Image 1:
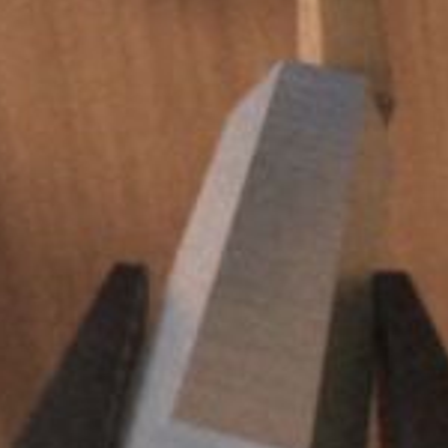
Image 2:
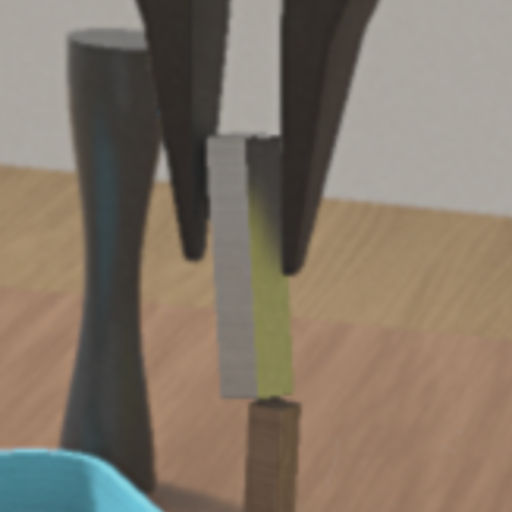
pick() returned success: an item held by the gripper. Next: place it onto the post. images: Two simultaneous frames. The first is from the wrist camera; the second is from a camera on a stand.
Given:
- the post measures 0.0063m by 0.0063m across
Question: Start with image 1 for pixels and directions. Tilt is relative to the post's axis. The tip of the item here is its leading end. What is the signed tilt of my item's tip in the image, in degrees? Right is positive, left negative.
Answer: 7.5°
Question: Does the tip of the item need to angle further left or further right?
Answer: Further left
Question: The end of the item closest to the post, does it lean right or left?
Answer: It leans right.
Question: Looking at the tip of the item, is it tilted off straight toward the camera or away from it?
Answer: Away
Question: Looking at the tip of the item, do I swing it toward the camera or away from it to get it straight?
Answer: Toward
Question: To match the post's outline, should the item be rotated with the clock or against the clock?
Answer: with
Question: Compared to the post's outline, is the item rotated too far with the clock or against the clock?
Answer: against
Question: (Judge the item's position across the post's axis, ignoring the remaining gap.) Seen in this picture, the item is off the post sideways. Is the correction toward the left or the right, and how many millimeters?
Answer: Toward the right, 3 mm
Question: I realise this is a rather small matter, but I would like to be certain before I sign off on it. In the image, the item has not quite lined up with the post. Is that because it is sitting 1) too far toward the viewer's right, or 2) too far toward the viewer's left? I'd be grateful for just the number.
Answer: 2
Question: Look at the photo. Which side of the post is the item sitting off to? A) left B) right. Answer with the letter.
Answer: A
